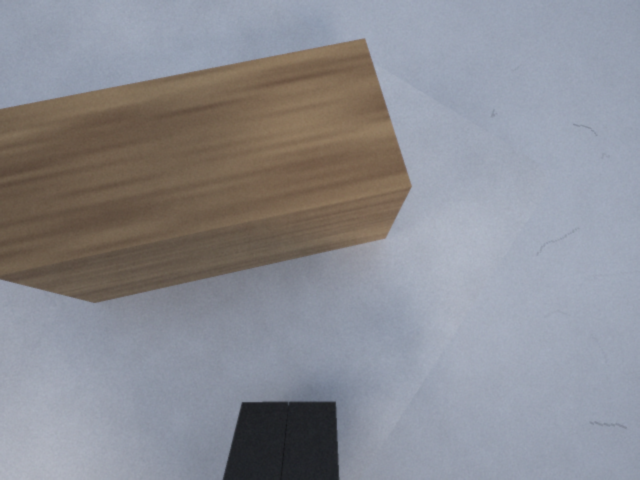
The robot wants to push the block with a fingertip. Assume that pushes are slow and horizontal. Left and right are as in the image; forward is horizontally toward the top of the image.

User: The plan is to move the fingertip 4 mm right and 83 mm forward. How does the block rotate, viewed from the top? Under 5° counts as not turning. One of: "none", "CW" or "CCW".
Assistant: CCW

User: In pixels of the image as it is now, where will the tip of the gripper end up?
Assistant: [306, 165]

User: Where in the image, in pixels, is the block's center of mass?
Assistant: [216, 183]

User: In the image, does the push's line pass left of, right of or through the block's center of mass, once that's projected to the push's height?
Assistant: Right of it

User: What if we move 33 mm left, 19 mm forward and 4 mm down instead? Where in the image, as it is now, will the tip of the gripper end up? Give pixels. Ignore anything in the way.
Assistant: [189, 353]

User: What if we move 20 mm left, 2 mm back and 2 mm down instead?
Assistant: [224, 428]

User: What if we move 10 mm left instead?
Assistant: [254, 421]

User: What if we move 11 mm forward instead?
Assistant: [291, 383]
